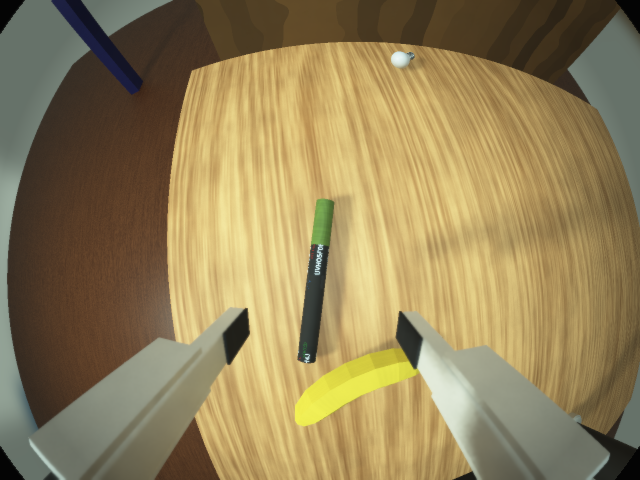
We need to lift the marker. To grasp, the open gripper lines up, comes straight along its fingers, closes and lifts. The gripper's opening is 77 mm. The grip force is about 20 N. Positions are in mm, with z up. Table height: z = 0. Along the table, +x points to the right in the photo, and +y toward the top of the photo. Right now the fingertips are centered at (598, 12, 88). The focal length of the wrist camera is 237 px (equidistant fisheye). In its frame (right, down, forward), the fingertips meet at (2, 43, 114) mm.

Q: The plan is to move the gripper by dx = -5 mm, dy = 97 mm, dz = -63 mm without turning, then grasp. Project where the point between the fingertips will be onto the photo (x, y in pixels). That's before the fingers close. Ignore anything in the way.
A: (316, 189)

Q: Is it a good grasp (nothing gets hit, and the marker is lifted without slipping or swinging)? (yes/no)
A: no
